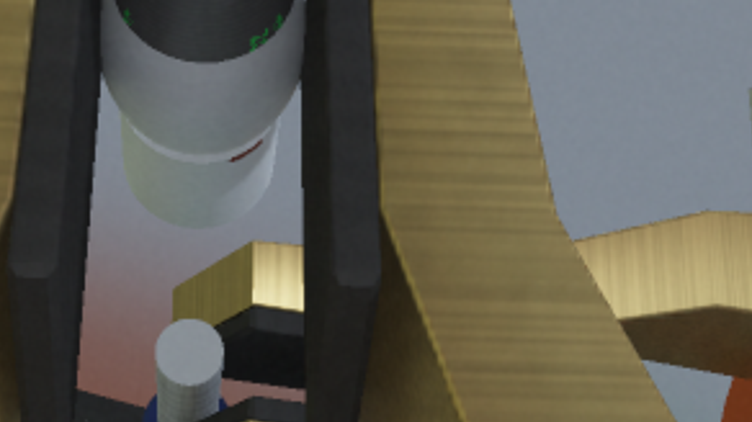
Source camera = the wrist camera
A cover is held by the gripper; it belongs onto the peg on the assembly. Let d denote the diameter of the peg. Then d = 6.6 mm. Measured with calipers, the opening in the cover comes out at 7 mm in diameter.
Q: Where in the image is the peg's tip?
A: (189, 351)
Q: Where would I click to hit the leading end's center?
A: (198, 158)
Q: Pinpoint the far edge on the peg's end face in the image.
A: (190, 318)
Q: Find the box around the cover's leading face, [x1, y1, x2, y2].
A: [123, 89, 273, 229]
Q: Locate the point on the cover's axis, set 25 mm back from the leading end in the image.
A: (203, 19)
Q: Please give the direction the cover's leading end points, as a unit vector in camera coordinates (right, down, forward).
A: [-0.05, 0.41, 0.91]
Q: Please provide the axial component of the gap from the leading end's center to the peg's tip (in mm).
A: 43.5 mm
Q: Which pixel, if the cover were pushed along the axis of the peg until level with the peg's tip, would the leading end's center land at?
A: (193, 317)
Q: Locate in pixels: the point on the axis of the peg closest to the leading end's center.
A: (193, 200)
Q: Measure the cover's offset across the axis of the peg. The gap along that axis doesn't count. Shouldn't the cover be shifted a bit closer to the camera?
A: Yes
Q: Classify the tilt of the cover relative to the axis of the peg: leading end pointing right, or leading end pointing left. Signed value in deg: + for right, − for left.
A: 0
